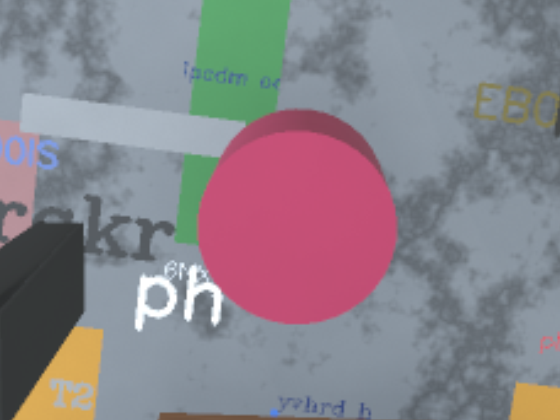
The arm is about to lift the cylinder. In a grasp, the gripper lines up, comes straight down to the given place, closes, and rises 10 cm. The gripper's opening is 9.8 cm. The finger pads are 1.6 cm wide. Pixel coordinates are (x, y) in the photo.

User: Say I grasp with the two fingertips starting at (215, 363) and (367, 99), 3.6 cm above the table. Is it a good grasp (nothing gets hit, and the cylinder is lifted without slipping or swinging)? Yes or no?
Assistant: Yes
